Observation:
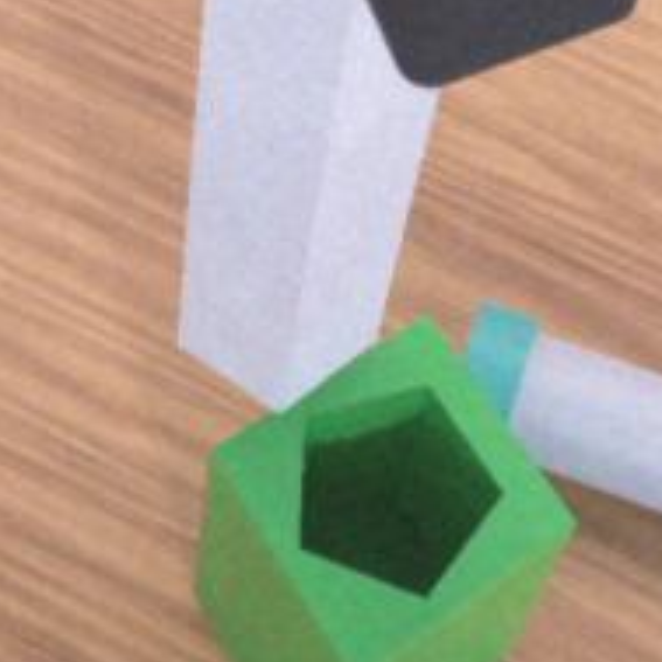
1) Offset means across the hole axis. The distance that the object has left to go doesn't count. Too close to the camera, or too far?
Too far.
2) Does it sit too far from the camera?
Yes.
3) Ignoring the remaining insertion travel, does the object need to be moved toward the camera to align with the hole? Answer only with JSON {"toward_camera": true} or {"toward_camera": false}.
{"toward_camera": true}
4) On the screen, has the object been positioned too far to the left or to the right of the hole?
It has been positioned too far to the left.
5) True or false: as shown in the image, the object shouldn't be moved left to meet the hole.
True
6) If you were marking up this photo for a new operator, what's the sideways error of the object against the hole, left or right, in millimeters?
Left, 13 mm
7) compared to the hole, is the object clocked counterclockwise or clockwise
clockwise
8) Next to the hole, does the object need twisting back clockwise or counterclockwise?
counterclockwise
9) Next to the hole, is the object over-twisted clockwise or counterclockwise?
clockwise
